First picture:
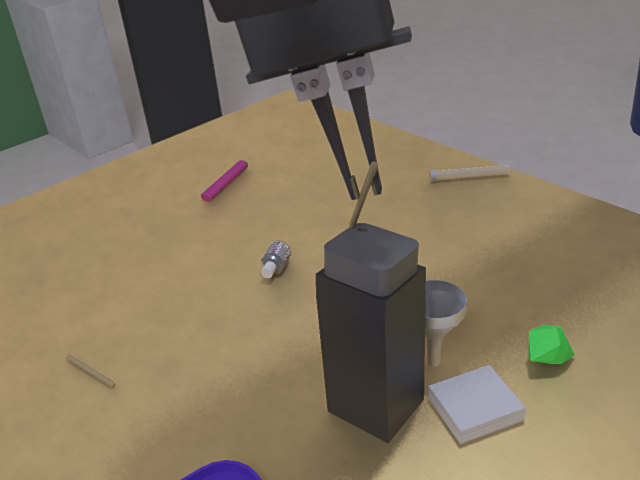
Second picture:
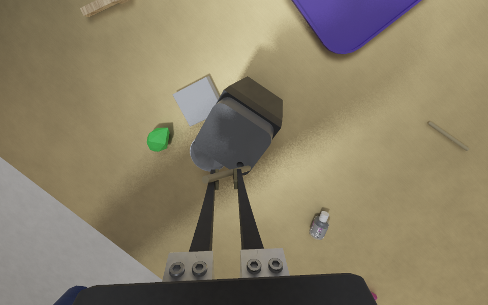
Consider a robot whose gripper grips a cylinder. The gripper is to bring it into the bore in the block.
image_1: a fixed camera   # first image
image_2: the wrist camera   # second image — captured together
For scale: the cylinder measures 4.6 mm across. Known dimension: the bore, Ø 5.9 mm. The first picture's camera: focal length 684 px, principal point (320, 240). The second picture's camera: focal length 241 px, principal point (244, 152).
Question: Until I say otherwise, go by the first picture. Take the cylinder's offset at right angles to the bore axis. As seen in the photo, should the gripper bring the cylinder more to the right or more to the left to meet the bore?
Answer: It should bring it more to the right.
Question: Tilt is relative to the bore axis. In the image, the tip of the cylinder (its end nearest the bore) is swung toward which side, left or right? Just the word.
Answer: left
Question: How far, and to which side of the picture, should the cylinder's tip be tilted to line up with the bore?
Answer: 13° to the right
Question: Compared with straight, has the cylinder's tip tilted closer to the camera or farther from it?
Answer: Farther from the camera.
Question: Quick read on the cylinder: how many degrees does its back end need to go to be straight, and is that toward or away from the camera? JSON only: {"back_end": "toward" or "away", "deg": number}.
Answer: {"back_end": "away", "deg": 22}
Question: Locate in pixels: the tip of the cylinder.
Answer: (351, 227)
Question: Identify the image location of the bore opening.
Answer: (362, 229)
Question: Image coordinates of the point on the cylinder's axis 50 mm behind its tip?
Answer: (369, 177)
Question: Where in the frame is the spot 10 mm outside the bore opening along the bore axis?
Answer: (363, 216)
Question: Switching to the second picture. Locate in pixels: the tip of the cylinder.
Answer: (249, 167)
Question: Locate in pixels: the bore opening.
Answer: (240, 165)
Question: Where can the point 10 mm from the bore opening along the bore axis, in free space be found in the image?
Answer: (237, 171)
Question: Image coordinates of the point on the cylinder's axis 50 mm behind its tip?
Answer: (216, 176)
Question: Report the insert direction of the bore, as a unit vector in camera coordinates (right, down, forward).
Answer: [0.20, -0.43, 0.88]
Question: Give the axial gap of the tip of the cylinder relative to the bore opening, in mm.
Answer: 1 mm
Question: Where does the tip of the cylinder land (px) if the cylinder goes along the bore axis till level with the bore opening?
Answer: (249, 167)
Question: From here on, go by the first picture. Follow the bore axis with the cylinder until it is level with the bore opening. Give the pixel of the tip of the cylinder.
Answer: (351, 228)
